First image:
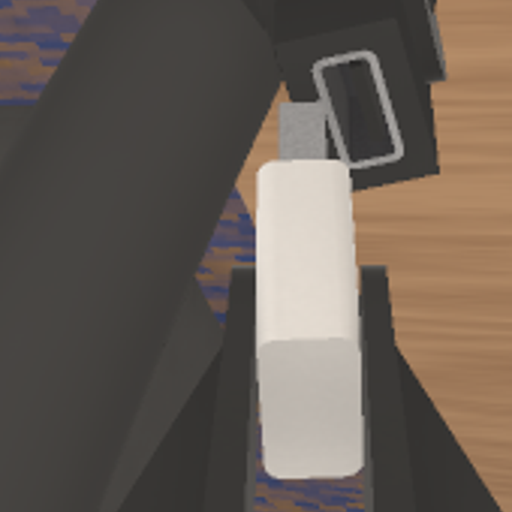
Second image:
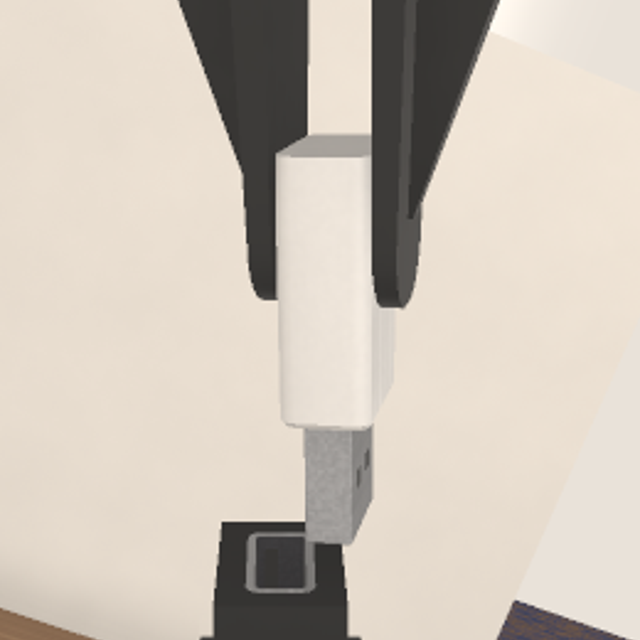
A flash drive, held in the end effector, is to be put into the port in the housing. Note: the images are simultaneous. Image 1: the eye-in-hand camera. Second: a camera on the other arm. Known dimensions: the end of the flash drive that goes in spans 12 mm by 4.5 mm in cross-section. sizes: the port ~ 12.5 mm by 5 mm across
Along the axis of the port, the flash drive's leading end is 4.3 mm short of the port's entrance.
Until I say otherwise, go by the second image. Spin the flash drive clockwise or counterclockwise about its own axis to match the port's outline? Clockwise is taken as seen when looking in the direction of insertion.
counterclockwise
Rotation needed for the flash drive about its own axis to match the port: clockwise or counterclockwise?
counterclockwise
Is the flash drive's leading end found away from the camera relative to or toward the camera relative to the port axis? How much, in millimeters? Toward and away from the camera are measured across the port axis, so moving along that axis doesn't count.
0 mm
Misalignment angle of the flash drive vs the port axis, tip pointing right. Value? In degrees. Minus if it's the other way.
+1
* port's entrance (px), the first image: (358, 111)
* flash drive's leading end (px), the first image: (303, 149)
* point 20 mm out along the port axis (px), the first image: (363, 236)
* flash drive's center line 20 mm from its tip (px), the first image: (307, 280)
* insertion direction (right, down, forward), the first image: [0.00, -0.55, 0.83]
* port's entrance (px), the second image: (280, 561)
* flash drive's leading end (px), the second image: (340, 520)
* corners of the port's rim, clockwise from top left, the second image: (256, 536), (304, 536), (306, 588), (254, 588)
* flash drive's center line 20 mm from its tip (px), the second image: (339, 322)
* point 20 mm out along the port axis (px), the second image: (280, 367)
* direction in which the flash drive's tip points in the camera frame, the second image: [0.02, 0.94, 0.35]
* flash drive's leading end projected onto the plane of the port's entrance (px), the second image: (339, 560)
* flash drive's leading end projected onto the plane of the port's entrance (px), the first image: (303, 124)
